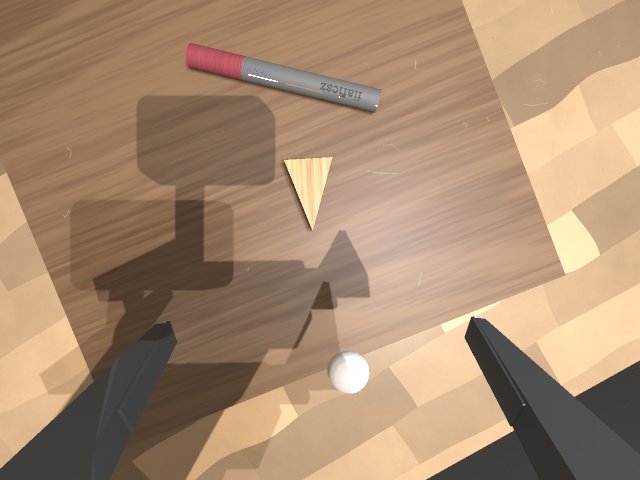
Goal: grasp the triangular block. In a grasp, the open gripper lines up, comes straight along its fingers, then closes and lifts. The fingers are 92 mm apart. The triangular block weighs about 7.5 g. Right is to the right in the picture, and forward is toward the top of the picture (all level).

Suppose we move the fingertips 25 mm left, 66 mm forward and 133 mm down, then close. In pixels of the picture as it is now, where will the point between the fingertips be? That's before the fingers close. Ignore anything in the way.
[285, 183]

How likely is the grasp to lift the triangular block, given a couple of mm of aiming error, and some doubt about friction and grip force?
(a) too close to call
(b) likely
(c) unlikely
b
